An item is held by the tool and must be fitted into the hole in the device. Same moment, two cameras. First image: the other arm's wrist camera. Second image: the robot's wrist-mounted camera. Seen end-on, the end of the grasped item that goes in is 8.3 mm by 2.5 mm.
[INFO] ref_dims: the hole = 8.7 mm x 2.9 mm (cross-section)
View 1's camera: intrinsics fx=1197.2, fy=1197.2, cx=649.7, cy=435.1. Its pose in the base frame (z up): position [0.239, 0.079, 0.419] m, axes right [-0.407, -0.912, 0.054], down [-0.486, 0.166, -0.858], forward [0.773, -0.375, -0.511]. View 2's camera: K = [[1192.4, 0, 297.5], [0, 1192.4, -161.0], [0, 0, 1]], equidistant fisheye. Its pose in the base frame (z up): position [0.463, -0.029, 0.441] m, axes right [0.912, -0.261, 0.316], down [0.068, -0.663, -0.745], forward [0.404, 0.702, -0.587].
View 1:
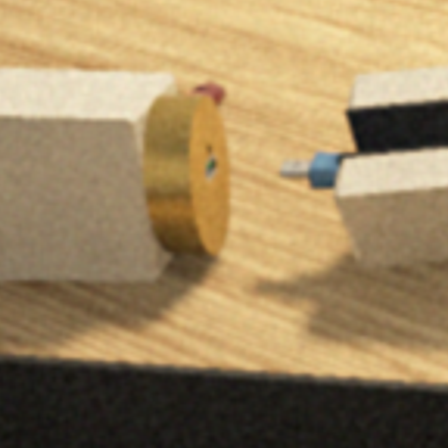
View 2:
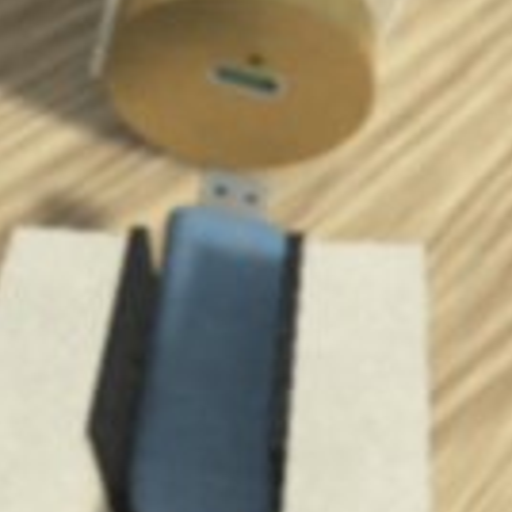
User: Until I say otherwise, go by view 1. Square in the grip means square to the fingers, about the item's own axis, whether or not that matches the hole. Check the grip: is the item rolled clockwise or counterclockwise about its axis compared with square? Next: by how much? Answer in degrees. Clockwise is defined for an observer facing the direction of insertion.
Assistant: clockwise, 20.4 degrees
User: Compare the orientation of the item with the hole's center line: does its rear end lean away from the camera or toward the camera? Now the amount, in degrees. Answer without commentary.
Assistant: away, 0.2 degrees
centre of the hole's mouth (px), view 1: (211, 167)
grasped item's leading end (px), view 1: (282, 169)
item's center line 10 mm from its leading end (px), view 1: (326, 170)
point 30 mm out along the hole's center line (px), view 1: (345, 170)
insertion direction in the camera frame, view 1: [-0.99, 0.00, -0.10]
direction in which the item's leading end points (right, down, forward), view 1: [-0.99, 0.00, -0.10]
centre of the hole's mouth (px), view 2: (246, 79)
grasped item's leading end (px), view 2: (235, 178)
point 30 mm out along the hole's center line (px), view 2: (223, 277)
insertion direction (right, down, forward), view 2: [0.05, -0.60, 0.80]
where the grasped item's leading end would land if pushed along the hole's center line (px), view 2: (246, 80)
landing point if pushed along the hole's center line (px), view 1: (211, 168)
